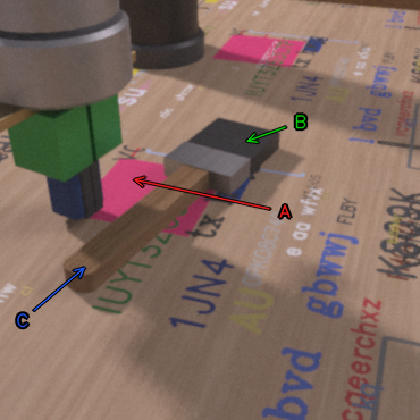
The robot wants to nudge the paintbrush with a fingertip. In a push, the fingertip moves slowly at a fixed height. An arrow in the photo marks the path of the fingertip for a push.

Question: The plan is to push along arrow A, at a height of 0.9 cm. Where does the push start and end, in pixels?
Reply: From (269, 208) to (134, 179)

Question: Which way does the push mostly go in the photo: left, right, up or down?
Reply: left

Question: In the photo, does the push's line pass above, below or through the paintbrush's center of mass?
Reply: Below it

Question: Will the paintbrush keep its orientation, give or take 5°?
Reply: No.
